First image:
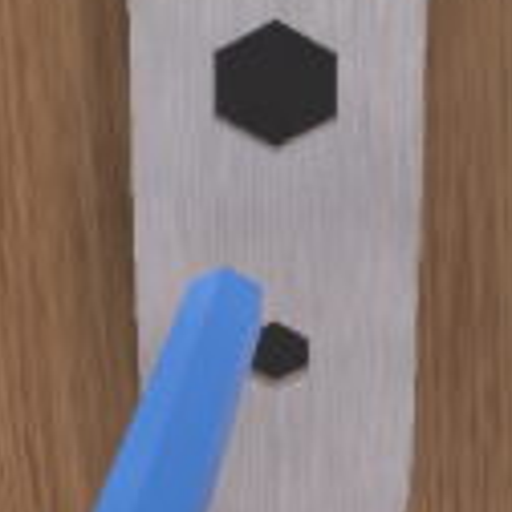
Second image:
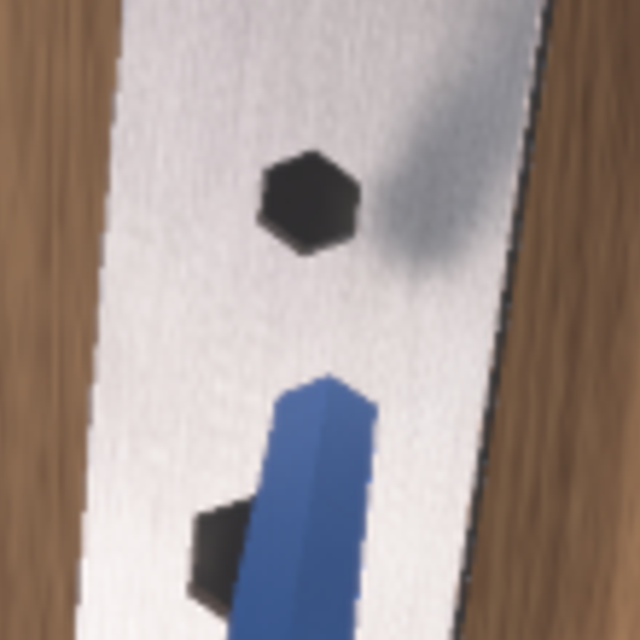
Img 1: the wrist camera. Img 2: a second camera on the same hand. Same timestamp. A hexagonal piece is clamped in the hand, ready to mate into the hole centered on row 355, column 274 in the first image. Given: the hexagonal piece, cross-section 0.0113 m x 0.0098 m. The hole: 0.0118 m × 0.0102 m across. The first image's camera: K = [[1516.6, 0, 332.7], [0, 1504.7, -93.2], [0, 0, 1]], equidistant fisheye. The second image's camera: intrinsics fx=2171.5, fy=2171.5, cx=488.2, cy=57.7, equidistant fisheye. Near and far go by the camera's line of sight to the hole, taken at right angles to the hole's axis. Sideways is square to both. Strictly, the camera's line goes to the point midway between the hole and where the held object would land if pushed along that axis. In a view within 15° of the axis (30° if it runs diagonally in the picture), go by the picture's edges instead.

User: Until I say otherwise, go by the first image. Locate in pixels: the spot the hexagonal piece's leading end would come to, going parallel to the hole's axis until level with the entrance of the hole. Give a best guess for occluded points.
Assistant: (233,255)

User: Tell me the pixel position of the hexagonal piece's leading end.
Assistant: (226,303)

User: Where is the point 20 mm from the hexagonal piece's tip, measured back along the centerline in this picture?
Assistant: (201,372)

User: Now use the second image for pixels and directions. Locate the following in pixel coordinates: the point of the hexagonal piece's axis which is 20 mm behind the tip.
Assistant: (310,521)

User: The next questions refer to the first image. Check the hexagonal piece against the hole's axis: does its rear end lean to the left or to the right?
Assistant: left

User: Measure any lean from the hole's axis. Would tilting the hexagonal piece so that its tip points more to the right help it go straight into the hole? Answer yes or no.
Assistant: no

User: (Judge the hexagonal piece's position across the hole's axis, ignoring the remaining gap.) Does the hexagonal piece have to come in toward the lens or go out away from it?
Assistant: out

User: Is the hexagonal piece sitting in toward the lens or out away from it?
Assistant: in

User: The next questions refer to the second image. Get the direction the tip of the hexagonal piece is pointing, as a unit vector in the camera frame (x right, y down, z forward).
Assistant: [-0.01, -0.25, 0.97]

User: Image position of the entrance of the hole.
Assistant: (308,203)

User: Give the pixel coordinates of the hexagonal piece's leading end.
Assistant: (325,427)

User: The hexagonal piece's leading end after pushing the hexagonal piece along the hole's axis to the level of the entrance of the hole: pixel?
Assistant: (348,360)

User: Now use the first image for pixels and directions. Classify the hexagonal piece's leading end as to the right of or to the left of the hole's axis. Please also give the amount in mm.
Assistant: left, 7.6 mm

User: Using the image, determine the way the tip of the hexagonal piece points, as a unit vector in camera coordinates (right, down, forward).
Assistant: [0.08, -0.18, 0.98]

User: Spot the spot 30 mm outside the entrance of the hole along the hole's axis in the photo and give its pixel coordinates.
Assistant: (266,457)
